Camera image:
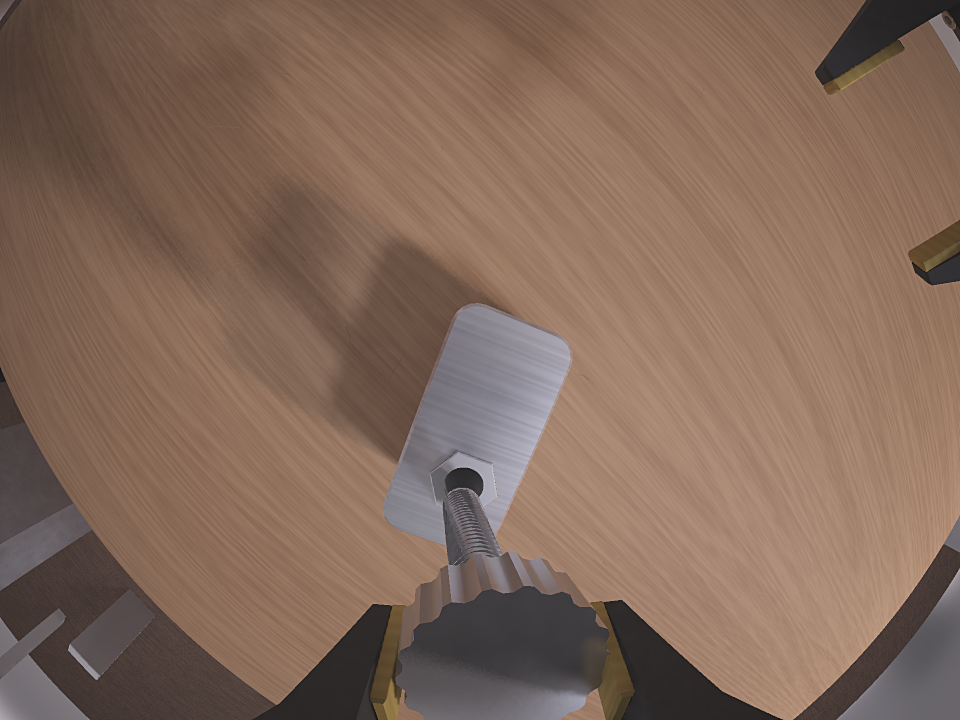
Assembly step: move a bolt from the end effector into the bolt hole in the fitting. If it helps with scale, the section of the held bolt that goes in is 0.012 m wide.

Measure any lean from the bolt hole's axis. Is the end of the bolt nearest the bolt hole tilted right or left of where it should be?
left
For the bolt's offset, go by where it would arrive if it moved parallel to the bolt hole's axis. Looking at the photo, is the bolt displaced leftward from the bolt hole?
Yes
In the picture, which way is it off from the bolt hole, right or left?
left
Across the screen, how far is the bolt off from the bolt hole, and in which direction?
0.6 mm to the left
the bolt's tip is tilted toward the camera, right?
no
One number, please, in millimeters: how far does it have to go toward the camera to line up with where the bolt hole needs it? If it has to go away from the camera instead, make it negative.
+4.9 mm
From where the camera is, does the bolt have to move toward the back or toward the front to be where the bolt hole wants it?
front
